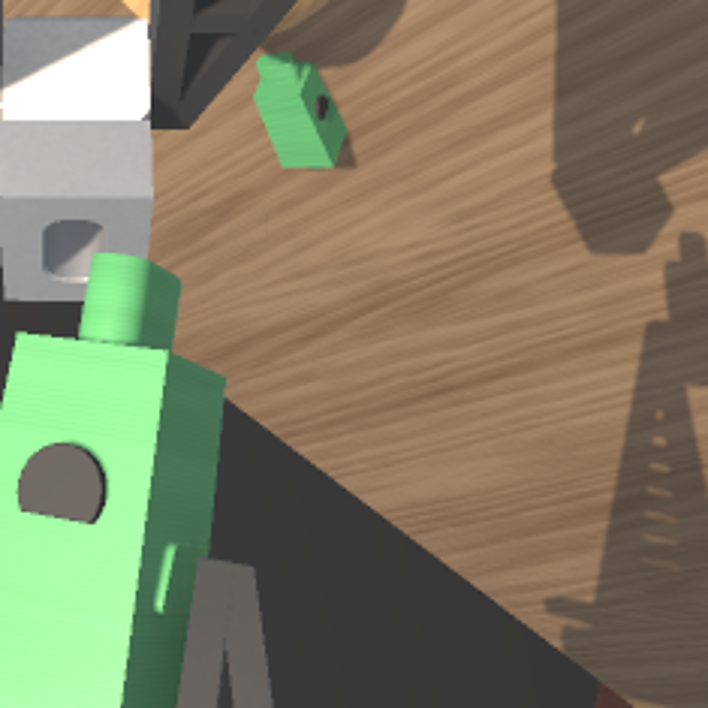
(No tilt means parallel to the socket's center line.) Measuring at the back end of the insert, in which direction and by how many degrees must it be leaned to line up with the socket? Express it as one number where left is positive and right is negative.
-10°
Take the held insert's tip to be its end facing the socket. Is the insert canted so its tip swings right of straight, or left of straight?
Right
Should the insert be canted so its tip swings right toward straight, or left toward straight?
Left
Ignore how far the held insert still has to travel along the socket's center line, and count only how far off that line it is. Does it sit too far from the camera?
No.
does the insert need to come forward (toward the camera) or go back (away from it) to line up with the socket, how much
back, 14.1 mm
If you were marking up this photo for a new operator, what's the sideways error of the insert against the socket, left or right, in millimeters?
Right, 6.2 mm
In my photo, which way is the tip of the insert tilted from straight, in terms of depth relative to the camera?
Toward the camera
